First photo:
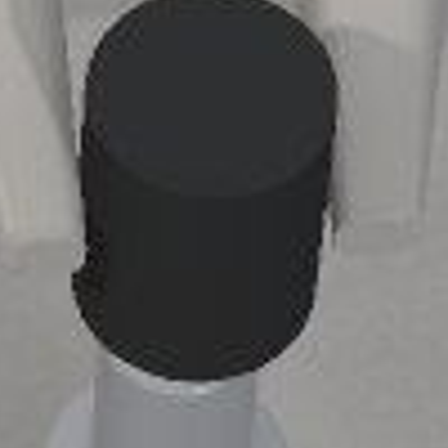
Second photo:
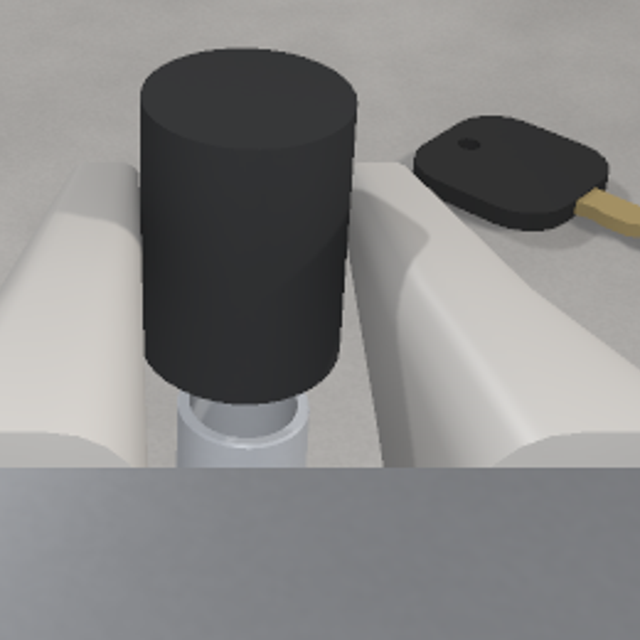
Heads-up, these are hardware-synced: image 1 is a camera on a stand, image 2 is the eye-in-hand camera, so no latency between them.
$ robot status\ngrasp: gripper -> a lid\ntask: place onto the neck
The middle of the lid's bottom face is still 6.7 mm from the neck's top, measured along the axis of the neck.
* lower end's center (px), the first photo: (193, 280)
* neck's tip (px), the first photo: (181, 324)
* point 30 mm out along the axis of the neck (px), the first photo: (201, 106)
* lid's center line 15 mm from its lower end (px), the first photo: (203, 172)
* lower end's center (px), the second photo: (239, 341)
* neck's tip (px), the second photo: (243, 401)
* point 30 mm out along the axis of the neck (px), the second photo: (254, 122)
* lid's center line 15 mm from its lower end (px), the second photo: (244, 203)
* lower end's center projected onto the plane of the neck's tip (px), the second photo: (237, 399)
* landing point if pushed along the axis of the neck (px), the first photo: (189, 327)
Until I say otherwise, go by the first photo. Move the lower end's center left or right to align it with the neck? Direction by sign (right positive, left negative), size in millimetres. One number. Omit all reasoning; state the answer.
-1
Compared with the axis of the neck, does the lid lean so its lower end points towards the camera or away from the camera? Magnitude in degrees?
0°
